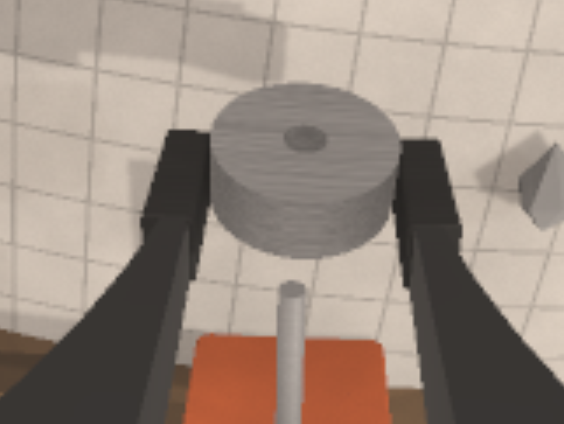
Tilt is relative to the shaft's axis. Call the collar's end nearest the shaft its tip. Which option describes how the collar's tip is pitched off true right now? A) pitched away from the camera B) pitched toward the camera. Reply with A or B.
A
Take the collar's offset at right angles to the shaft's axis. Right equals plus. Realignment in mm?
-1.3 mm
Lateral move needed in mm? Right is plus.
-1.3 mm
